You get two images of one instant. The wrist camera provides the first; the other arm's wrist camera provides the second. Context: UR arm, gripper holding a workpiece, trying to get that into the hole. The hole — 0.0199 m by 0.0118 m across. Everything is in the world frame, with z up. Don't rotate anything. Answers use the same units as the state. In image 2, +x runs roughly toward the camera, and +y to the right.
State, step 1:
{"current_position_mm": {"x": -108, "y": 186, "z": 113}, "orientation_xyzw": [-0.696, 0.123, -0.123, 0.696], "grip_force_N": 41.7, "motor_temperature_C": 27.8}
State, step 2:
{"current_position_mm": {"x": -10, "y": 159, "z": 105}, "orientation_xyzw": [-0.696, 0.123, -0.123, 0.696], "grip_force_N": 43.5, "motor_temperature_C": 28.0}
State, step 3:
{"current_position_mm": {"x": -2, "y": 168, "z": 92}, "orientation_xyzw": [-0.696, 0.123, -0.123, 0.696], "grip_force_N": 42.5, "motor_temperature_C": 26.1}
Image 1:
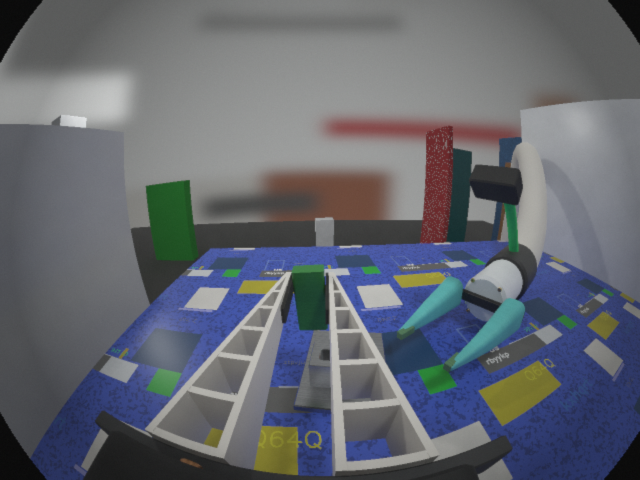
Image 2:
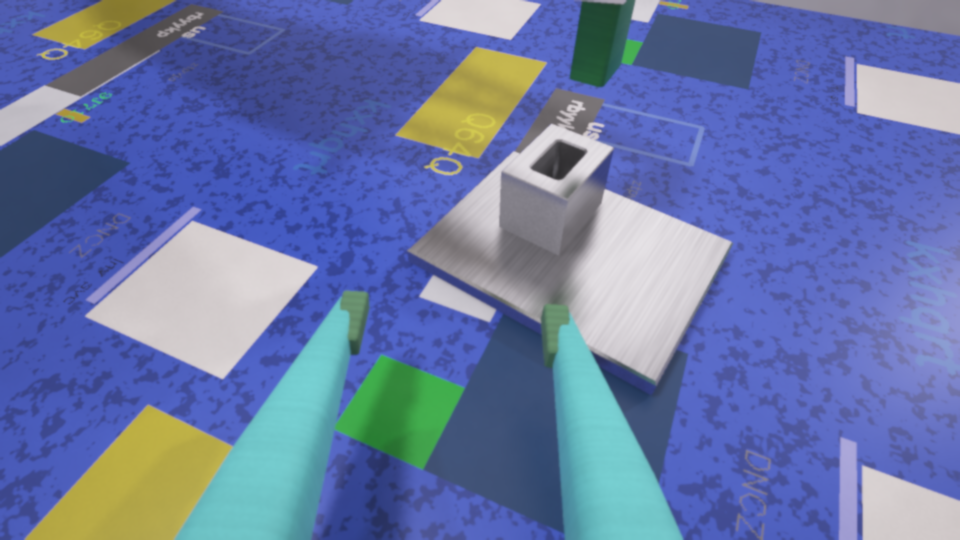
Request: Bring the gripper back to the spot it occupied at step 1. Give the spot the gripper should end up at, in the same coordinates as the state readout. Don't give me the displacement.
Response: {"x": -108, "y": 186, "z": 113}
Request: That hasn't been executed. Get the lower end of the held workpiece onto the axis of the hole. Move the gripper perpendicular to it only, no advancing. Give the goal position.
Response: {"x": 10, "y": 160, "z": 92}
